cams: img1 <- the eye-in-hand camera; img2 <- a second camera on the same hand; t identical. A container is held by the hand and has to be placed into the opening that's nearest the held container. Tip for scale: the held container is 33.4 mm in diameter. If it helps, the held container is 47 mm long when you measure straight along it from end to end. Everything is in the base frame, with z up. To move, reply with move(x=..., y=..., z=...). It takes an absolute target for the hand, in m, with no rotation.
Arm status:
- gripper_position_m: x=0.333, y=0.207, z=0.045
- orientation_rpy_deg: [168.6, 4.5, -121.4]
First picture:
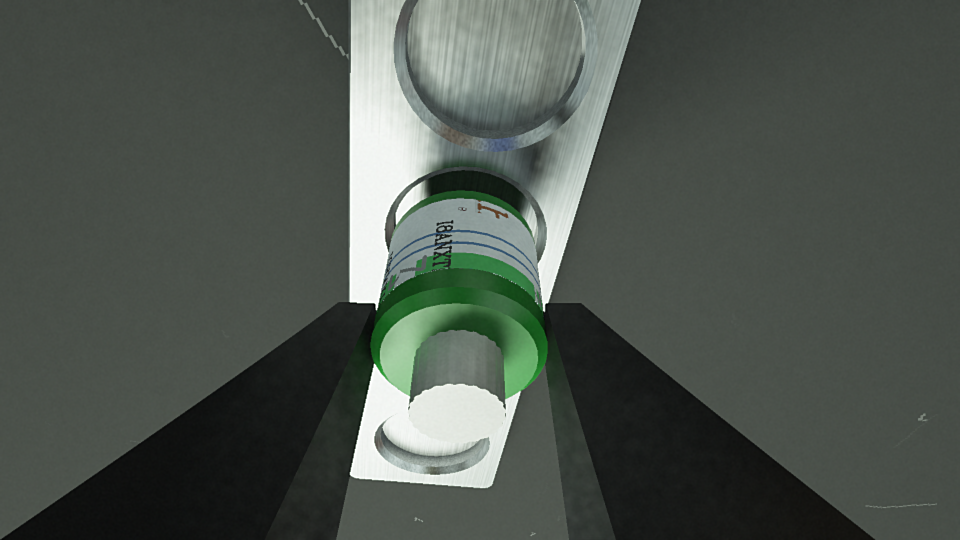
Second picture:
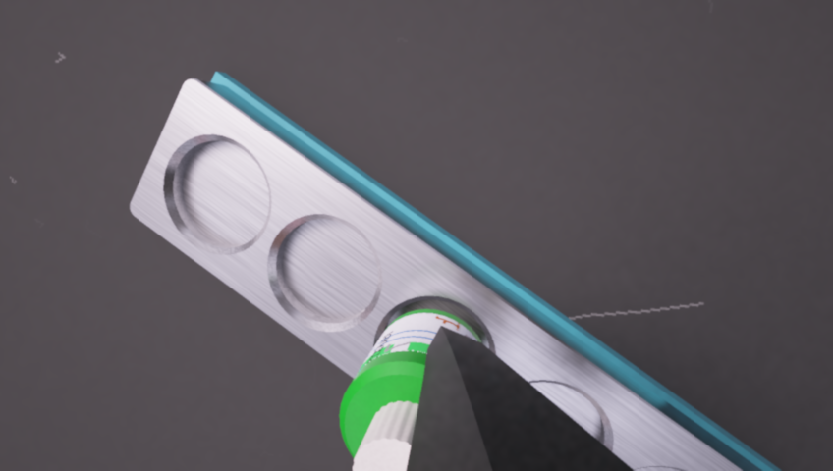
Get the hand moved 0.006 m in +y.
move(x=0.333, y=0.213, z=0.045)
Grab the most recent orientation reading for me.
[168.6, 4.5, -121.4]
